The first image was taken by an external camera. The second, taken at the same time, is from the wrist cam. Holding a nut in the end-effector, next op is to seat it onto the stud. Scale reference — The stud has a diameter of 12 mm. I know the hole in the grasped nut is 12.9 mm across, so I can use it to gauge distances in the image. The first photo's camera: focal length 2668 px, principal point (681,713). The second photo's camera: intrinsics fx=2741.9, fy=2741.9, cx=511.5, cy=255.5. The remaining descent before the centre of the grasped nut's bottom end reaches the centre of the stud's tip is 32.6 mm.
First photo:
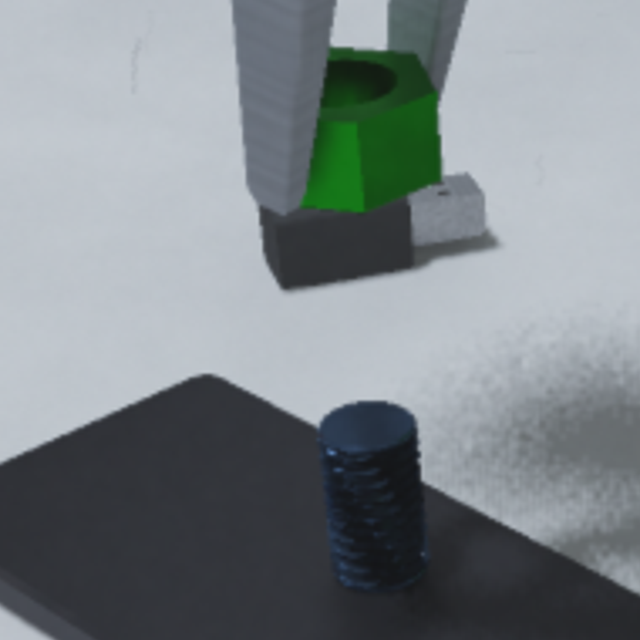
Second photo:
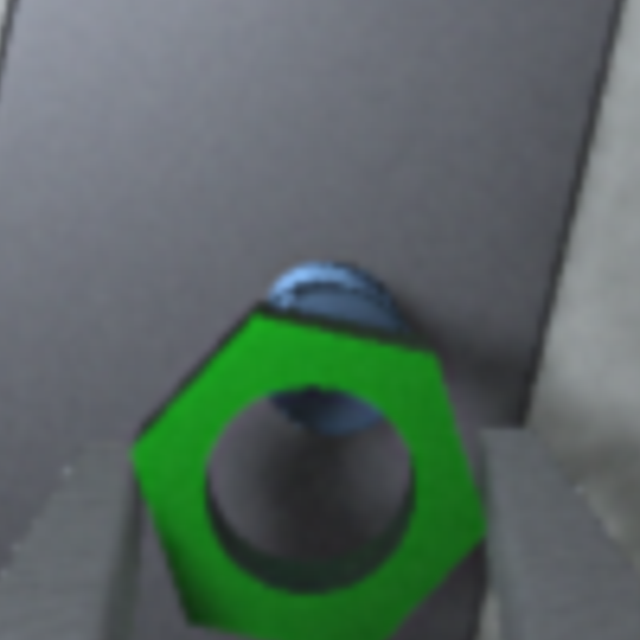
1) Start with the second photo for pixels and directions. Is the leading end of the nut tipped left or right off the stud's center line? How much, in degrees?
0°
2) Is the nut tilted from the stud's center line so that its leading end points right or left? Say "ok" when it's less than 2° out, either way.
ok
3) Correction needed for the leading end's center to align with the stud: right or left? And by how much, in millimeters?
right, 2.1 mm
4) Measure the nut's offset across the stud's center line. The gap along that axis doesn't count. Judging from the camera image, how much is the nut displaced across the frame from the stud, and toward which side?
2.1 mm toward the left
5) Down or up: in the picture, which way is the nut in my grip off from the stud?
down
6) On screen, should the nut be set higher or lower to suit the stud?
higher
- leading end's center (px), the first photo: (346,172)
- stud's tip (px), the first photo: (366,423)
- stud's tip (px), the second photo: (334,361)
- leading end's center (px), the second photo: (309,462)
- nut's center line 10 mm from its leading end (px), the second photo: (310,490)
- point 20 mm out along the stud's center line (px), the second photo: (338,399)
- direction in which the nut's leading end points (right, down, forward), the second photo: [-0.08, -0.09, 0.99]
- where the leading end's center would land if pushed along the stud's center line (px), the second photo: (307,390)
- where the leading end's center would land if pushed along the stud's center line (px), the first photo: (371,435)
